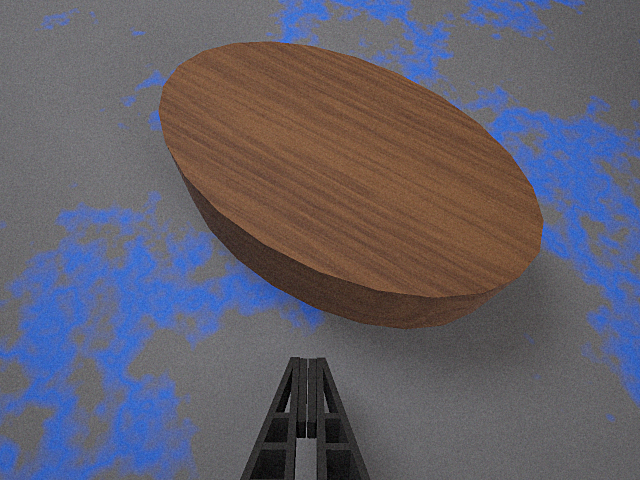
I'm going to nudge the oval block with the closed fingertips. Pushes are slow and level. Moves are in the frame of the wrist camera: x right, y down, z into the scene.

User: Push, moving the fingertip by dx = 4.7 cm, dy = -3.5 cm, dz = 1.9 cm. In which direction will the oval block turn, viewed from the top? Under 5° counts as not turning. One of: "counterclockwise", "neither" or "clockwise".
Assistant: counterclockwise
